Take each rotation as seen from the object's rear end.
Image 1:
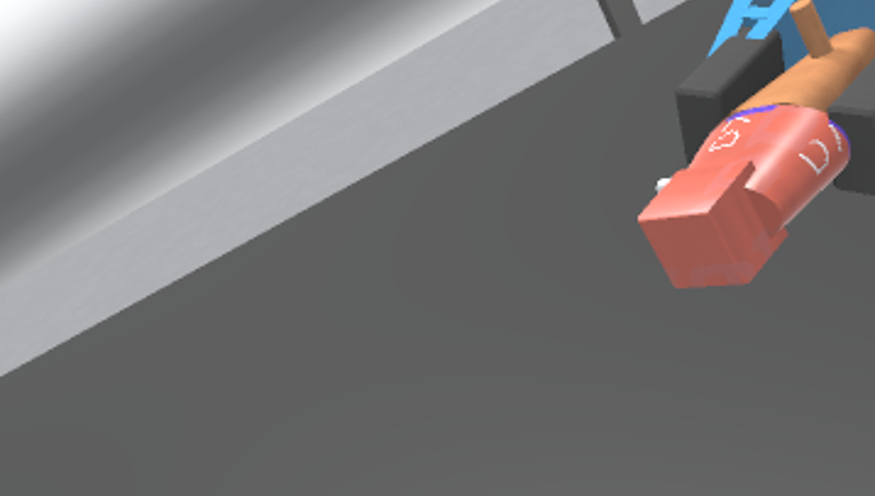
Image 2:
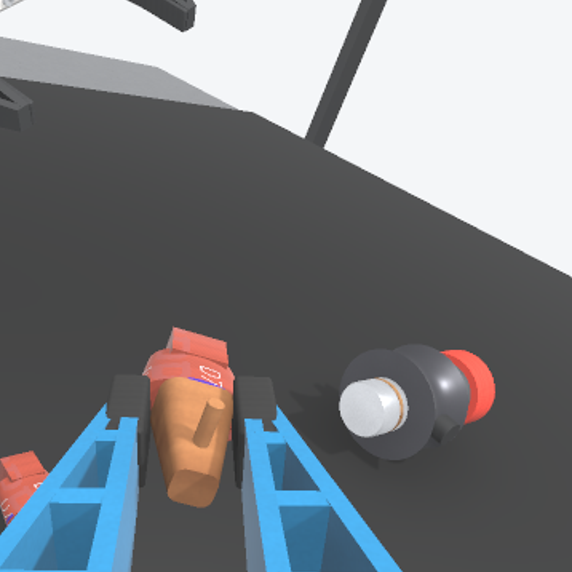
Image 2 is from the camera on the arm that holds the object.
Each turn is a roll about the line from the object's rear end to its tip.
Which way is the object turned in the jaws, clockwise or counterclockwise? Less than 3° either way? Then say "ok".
Clockwise
